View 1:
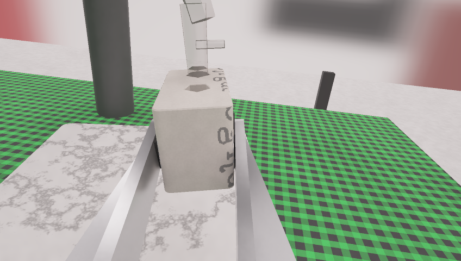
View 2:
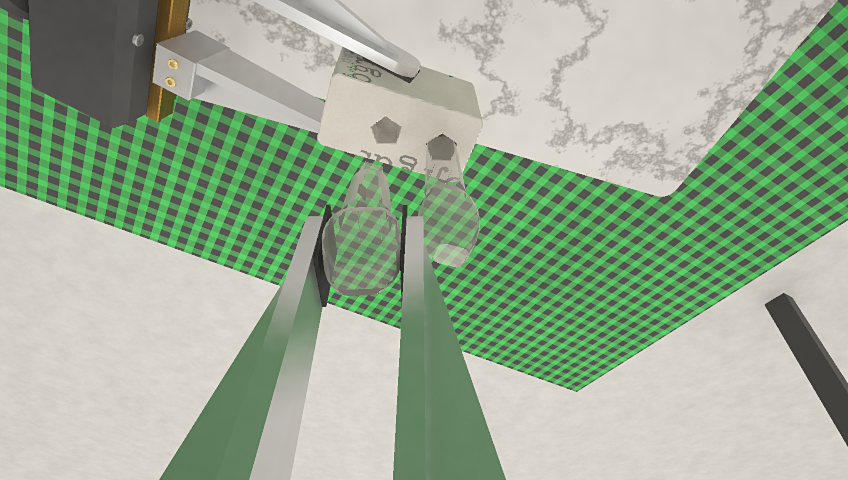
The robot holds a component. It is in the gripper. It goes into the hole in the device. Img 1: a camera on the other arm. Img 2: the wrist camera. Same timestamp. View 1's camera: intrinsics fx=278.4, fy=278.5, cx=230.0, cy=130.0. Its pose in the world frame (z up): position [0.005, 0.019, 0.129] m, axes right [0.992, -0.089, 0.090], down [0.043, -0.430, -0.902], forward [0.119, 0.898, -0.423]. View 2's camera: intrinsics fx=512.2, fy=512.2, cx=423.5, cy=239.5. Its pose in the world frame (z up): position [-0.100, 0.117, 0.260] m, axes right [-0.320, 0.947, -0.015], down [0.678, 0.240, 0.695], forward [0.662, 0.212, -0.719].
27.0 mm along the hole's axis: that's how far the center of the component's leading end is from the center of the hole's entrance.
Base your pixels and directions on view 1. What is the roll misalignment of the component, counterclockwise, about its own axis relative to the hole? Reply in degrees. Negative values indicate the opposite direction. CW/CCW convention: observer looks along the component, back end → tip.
+19
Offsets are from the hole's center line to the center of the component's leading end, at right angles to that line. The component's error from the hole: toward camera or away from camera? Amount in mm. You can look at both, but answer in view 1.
Toward camera, 3.0 mm.
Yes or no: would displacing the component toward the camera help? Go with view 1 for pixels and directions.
No
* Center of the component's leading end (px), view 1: (202, 20)
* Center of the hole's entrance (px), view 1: (197, 87)
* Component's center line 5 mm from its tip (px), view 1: (198, 6)
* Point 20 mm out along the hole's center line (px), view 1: (193, 38)
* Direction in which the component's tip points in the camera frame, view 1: [0.26, 0.84, 0.47]
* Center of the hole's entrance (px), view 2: (386, 131)
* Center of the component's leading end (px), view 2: (370, 175)
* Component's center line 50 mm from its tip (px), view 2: (364, 233)
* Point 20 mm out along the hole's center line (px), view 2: (383, 157)
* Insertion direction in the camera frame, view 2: [-0.01, -0.61, 0.79]
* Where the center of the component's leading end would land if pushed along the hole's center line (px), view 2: (375, 138)
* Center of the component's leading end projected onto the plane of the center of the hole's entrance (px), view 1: (206, 89)
